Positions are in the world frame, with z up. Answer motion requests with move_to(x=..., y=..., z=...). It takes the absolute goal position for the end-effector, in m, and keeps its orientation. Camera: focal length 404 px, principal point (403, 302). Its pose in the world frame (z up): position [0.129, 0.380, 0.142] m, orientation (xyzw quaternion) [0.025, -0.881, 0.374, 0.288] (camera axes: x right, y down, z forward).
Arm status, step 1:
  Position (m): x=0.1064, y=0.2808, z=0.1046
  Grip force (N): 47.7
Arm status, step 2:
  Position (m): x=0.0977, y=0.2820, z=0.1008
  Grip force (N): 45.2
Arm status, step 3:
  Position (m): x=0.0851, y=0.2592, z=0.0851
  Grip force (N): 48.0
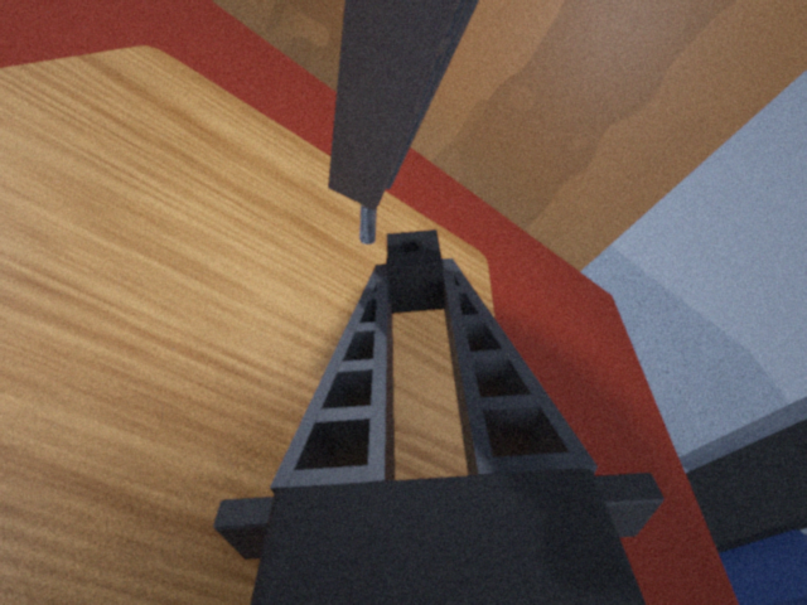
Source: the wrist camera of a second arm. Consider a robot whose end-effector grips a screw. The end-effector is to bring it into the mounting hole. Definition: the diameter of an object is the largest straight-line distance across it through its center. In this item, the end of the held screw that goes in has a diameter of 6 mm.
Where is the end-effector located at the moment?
x=0.0851, y=0.2592, z=0.0851
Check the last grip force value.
48.0 N
